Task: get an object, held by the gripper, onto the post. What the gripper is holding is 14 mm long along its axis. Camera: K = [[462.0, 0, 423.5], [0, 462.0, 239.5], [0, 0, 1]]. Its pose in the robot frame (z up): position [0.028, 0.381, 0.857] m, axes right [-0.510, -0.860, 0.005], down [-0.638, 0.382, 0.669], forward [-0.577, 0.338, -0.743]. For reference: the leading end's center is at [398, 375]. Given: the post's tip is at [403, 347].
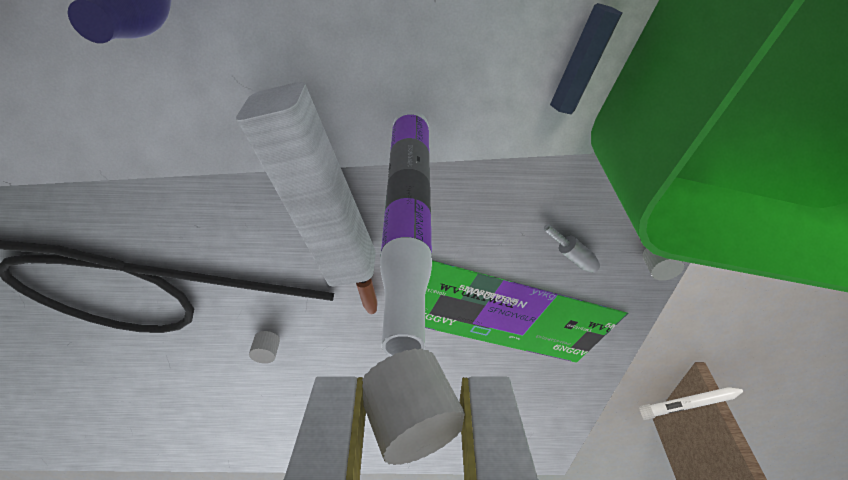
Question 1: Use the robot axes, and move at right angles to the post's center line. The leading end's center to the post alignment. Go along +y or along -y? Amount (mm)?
8.7 mm +y
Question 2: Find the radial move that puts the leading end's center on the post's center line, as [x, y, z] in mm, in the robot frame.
[-14.7, 8.7, 0.0]
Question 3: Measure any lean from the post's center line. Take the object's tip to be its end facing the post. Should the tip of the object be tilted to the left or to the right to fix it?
The tip should be tilted to the right.
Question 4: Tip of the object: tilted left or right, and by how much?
Left by 24°
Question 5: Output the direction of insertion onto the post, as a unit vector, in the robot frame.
[0.00, 0.00, -1.00]
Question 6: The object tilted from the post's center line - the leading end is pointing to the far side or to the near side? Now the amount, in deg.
1° to the near side
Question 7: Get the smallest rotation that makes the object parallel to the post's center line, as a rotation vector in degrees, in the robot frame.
[-19, 14, 0]
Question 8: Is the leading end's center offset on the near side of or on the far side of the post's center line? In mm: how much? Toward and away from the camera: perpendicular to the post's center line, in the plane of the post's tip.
17.0 mm to the near side
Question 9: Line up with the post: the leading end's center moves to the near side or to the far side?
far side
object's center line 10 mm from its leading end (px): [418, 421]
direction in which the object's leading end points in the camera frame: [-0.41, -0.64, 0.65]
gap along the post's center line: 18.6 mm
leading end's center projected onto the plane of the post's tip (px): [401, 302]
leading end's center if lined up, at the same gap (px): [400, 417]
